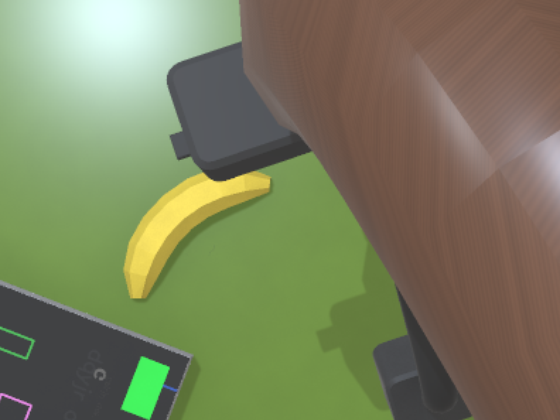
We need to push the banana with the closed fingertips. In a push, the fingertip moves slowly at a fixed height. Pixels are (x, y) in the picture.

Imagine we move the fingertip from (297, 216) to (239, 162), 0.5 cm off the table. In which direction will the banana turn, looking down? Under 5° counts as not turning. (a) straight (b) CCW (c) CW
b
